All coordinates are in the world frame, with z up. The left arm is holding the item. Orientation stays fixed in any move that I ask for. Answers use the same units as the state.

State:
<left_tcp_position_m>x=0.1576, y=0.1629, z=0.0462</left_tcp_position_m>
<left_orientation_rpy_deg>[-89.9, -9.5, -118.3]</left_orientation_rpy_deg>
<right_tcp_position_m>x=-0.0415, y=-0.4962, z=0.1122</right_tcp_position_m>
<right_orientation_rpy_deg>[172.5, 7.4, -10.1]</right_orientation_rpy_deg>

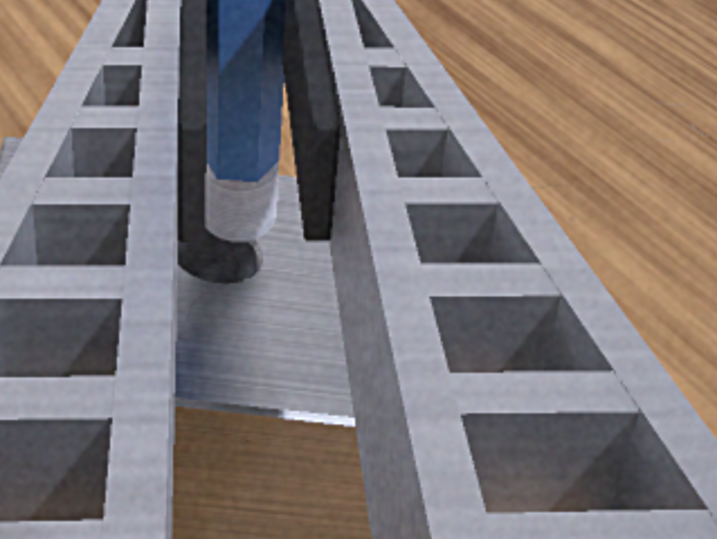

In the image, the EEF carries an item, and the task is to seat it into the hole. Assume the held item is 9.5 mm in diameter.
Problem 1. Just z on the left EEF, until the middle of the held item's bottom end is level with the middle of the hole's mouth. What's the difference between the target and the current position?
x=0.0000, y=0.0000, z=-0.0035
